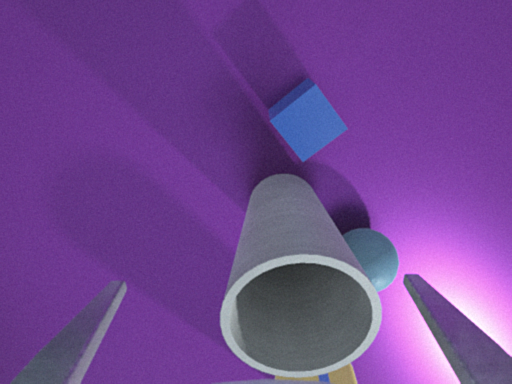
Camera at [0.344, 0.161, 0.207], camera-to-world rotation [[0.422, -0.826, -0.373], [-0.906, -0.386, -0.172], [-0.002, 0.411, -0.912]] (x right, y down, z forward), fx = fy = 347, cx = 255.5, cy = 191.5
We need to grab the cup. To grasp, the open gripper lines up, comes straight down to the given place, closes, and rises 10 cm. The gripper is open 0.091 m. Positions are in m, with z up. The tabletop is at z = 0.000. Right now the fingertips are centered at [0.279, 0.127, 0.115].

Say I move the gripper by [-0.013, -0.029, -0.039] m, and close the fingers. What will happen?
It's held firmly, and lifts cleanly.

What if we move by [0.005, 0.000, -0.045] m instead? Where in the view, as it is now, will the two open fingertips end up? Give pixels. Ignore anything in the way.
[163, 210] and [370, 205]

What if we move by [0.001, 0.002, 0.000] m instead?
[120, 281] and [399, 274]

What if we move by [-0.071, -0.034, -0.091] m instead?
[192, 290] and [330, 286]

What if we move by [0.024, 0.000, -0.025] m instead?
[167, 193] and [414, 186]

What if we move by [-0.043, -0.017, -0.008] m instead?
[143, 363] and [369, 359]

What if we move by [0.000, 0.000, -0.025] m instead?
[147, 243] and [378, 237]

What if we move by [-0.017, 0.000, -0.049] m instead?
[151, 243] and [342, 238]

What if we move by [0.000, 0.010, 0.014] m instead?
[75, 306] and [393, 298]
